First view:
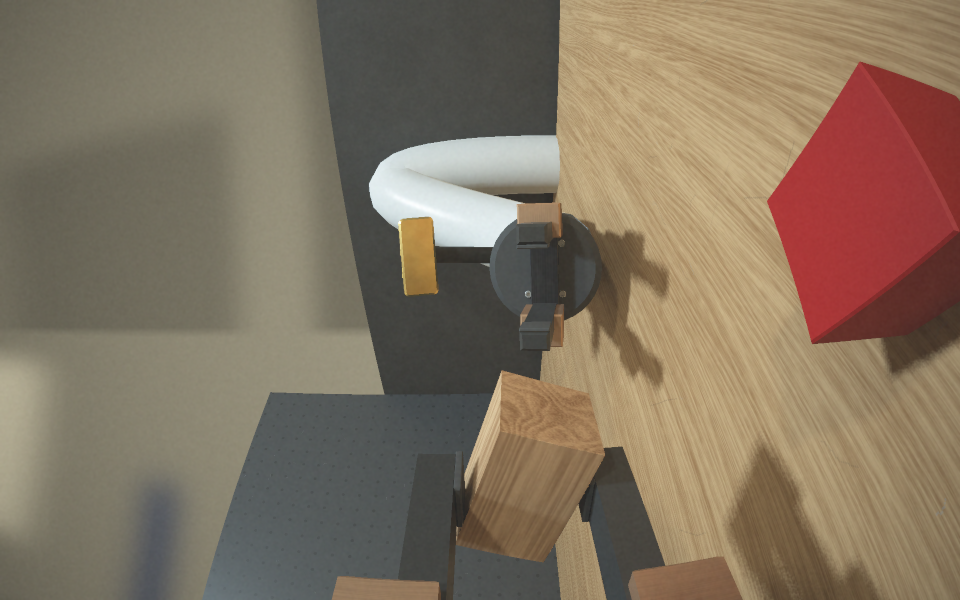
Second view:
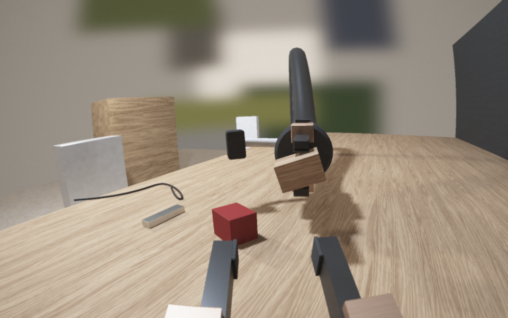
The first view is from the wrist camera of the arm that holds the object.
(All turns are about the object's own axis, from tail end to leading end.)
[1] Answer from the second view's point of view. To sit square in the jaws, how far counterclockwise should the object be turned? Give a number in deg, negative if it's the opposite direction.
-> -17

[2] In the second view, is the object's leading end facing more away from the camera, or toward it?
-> toward

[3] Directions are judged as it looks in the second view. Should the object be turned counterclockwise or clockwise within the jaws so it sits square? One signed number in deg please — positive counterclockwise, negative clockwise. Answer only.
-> -17
